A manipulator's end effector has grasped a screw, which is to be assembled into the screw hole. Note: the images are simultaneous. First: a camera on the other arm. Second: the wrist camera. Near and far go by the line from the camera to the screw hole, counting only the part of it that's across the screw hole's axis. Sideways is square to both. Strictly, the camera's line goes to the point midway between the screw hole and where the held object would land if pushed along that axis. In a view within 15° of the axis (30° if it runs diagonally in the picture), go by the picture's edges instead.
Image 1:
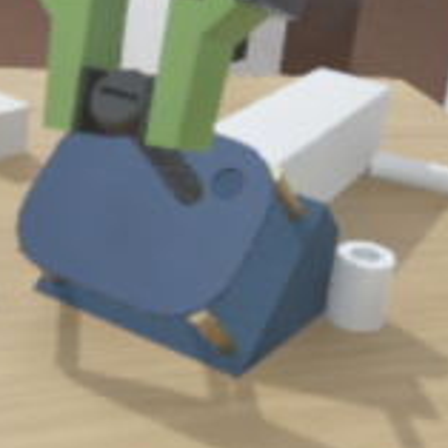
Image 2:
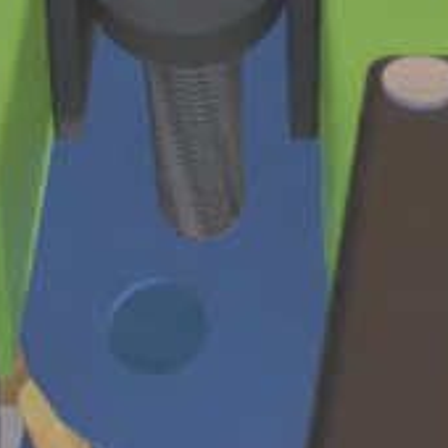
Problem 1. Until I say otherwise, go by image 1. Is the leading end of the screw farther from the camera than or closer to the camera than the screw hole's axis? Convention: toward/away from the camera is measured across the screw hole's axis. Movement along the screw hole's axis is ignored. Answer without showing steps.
Closer
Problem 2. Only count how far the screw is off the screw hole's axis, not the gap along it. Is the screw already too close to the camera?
Yes
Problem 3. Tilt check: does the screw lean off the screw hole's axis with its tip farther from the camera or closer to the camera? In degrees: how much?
1 deg closer
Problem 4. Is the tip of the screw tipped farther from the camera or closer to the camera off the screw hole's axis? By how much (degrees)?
1 deg closer
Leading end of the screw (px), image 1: (190, 192)
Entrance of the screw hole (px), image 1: (227, 183)
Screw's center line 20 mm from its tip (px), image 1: (162, 154)
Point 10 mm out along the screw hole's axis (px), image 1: (216, 166)
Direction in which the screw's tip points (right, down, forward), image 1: [0.25, 0.50, 0.83]
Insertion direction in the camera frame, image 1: [0.23, 0.49, 0.84]
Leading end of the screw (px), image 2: (202, 202)
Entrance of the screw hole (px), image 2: (157, 325)
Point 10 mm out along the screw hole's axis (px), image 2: (149, 285)
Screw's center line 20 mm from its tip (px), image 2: (195, 104)
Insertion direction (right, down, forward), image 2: [0.02, 0.57, 0.82]
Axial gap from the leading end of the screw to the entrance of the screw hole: 9.3 mm
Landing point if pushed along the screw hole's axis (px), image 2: (206, 242)
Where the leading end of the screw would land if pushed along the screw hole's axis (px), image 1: (202, 208)
